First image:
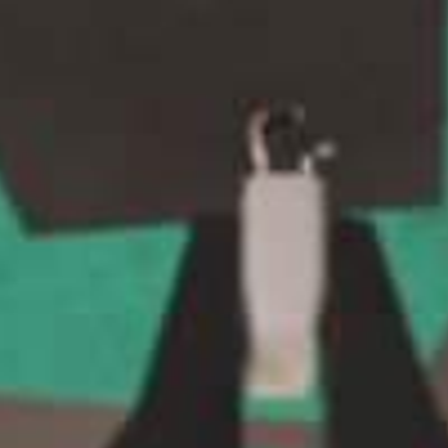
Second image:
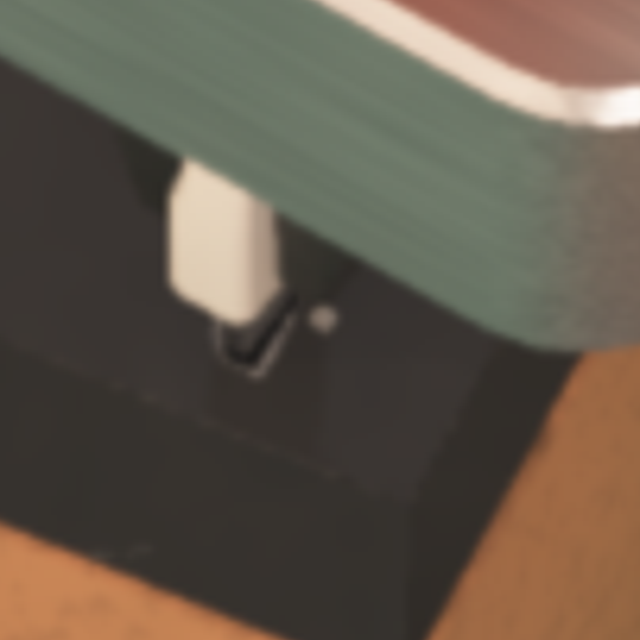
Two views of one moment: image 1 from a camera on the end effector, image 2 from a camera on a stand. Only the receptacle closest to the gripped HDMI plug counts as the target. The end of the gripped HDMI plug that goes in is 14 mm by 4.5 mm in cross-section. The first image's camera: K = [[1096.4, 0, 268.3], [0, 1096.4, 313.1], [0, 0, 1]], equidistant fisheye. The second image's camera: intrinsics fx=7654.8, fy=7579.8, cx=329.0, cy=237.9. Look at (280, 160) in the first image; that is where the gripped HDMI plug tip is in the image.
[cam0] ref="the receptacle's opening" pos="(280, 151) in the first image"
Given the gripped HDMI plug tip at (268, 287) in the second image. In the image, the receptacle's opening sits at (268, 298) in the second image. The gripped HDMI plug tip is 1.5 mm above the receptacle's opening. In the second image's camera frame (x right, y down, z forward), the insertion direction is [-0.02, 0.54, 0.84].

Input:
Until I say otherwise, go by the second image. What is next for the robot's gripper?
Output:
Roll the gripped HDMI plug 8.4 degrees counterclockwise, as seen from its tail end. Then guide it straight in.
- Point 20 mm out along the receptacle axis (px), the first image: (283, 292)
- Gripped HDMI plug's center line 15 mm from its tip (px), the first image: (281, 266)
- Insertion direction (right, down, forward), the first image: [-0.01, -0.85, 0.52]
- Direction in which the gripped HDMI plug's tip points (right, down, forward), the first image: [0.00, -0.86, 0.51]
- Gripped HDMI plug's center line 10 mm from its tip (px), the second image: (267, 225)
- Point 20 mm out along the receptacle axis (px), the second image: (270, 171)
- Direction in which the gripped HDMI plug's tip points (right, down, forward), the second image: [0.00, 0.54, 0.84]
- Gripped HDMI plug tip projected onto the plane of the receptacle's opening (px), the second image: (268, 297)
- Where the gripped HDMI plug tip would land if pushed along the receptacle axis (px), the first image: (280, 150)
